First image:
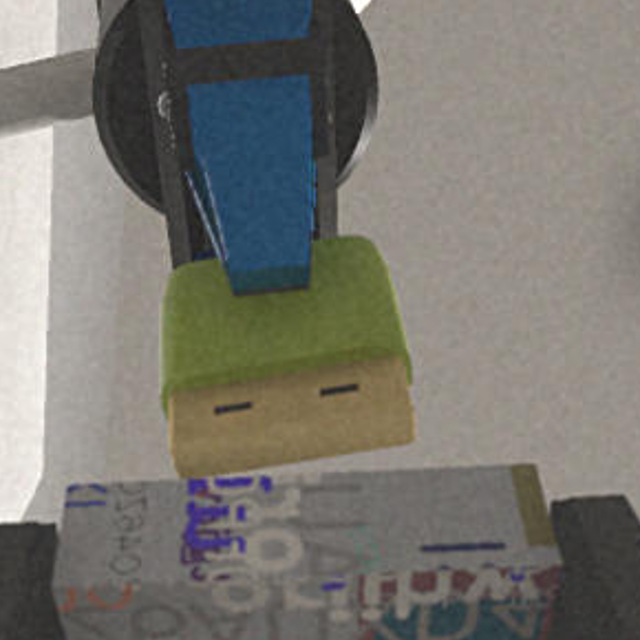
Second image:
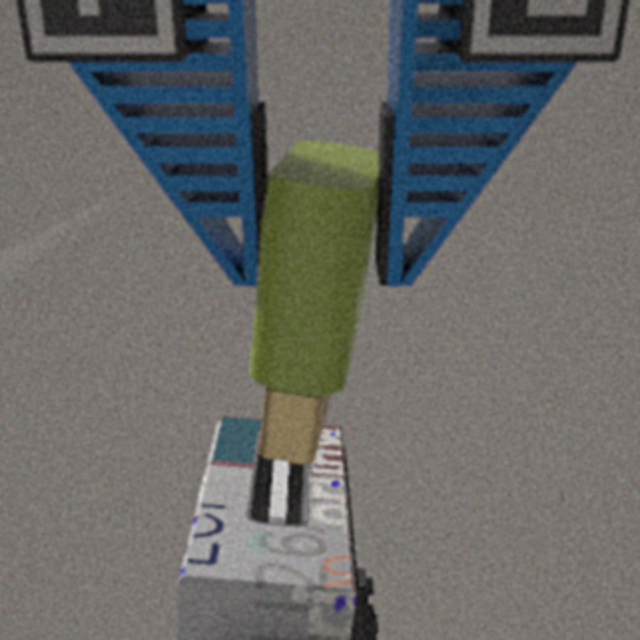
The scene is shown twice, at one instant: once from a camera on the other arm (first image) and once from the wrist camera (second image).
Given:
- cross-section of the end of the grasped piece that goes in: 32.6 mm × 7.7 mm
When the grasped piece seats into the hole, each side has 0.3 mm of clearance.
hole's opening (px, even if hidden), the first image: [341, 528]
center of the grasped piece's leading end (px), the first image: [293, 444]
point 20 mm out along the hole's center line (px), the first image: [332, 419]
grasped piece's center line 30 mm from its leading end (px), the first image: [276, 303]
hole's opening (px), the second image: [280, 473]
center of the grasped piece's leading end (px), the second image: [300, 412]
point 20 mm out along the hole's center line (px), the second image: [291, 356]
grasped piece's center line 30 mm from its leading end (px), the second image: [326, 206]
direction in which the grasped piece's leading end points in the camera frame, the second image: [-0.13, 0.85, 0.51]
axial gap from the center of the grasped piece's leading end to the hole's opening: 13.3 mm
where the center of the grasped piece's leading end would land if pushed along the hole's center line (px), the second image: [292, 490]
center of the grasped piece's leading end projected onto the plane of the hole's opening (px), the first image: [296, 519]
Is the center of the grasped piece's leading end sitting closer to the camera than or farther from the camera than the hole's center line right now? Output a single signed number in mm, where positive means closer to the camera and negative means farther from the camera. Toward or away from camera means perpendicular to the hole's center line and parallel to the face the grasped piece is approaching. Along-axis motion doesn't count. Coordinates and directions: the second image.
5.5
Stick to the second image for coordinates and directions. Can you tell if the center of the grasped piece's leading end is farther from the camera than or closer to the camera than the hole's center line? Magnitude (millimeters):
closer, 5.5 mm
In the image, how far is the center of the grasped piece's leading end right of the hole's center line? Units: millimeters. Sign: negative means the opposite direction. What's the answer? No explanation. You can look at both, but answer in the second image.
2.2
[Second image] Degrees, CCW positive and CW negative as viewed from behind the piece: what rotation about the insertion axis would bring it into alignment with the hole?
6.6°
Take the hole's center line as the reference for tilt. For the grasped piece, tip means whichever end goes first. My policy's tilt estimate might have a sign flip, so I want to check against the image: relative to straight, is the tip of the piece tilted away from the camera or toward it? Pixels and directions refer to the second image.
The tip is tilted away from the camera.
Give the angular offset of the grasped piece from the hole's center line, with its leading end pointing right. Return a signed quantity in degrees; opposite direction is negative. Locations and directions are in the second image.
-1.1
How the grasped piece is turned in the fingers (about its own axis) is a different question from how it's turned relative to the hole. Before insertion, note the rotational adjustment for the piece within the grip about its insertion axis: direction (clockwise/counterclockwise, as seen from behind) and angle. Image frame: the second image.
Counterclockwise, 6.2°
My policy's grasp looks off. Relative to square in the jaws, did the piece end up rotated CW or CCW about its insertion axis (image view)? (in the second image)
CW
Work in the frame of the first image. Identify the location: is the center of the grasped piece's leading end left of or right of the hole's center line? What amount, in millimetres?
left, 5.5 mm
